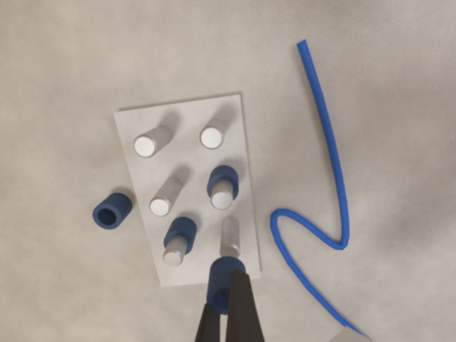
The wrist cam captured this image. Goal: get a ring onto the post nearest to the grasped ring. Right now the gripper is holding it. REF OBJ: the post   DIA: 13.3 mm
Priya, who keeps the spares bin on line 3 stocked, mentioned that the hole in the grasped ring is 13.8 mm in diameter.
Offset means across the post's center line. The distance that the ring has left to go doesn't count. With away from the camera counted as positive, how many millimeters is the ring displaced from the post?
1.2 mm

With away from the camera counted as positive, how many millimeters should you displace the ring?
-1.2 mm
